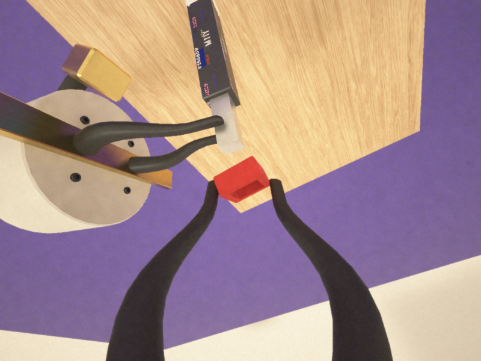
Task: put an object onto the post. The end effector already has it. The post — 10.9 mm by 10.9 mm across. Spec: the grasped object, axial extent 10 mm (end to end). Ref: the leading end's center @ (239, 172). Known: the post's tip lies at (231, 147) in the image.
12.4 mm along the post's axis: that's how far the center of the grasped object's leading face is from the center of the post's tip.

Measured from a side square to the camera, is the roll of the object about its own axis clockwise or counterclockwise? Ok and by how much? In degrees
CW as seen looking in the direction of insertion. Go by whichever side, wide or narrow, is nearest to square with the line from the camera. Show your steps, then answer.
Across its leading end, its midline runs from (221, 182) to (258, 162)
Square to the camera, that would run from (220, 181) to (259, 164)
So it's rolled about 11° counterclockwise
Answer: Counterclockwise, 11°
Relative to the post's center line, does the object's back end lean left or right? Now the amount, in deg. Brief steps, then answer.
Leading end at (239, 172)
10 mm back along its center line: (247, 189)
If it were straight, that would be at (243, 191)
The difference has a component of 4.0 px right
At about 2.02 px/mm, that's 4.0 / 2.02 = 2.0 mm
Its back end leans asin(2.0 / 10) = 12° that way, so its leading end points left
Answer: Right, 12°
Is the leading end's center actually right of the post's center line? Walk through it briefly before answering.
Leading end at (239, 172), post at (231, 147)
Gap along the axis ≈ 12.4 mm
Pushed straight on, it lands at (235, 151)
Its miss has a component of 2.5 px right
Scale that way ≈ 1.92 px/mm
Offset = 2.5 / 1.92 = 1.3 mm
Answer: Yes
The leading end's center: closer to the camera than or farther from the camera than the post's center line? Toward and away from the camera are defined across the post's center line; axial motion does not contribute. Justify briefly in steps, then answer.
Leading end at (239, 172), post at (231, 147)
Gap along the axis ≈ 12.4 mm
Pushed straight on, it lands at (235, 151)
Its miss has a component of 4.4 px farther from the camera
Scale that way ≈ 0.88 px/mm
Offset = 4.4 / 0.88 = 5.0 mm
Answer: Farther
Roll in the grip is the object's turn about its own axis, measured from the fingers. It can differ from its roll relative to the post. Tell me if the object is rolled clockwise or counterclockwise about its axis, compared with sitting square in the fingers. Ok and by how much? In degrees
Counterclockwise, 20°
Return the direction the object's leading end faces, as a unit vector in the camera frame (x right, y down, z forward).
[-0.38, -0.84, 0.37]
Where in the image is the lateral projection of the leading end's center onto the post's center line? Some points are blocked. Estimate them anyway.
(236, 169)
